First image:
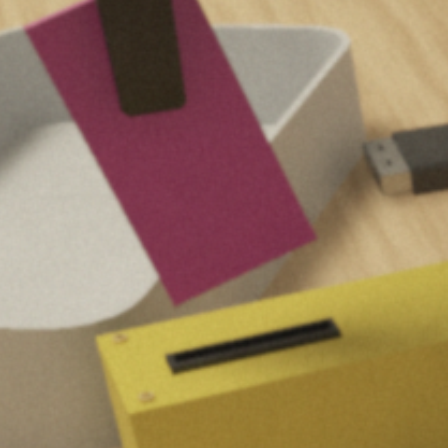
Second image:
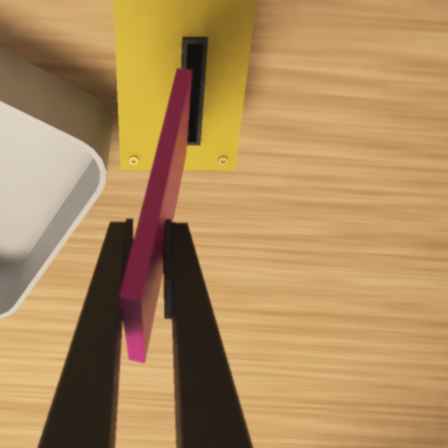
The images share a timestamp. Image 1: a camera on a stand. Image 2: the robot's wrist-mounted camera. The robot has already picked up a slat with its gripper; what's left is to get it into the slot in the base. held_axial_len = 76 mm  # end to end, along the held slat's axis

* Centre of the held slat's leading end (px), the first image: (245, 271)
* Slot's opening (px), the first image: (252, 341)
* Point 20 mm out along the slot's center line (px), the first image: (238, 271)
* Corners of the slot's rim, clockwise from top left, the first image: (171, 354), (327, 319), (333, 328), (175, 363)
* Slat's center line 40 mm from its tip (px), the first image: (171, 128)
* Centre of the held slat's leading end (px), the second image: (182, 115)
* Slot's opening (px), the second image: (192, 96)
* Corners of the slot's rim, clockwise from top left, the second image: (187, 43), (203, 43), (196, 142), (182, 142)
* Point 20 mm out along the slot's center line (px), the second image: (196, 125)
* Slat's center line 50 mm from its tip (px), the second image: (153, 243)
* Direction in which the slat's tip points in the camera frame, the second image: [0.21, -0.75, 0.63]
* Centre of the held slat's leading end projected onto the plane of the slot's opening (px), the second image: (179, 90)
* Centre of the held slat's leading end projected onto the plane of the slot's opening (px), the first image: (258, 332)
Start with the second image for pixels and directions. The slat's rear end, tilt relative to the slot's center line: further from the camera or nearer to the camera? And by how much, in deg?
Further, 13°
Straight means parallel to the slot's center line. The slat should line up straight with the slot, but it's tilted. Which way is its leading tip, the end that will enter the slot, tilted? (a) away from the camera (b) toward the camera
b
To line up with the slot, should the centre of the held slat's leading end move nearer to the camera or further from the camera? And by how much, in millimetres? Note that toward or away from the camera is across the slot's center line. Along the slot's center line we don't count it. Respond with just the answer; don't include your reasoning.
Further, 3.0 mm
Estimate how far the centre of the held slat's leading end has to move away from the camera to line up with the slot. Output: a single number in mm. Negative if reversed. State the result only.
3.0
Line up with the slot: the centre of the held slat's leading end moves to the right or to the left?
Right
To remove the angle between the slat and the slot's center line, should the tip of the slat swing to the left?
Yes
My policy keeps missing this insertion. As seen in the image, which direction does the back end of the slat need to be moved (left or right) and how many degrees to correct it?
Right, 13 degrees
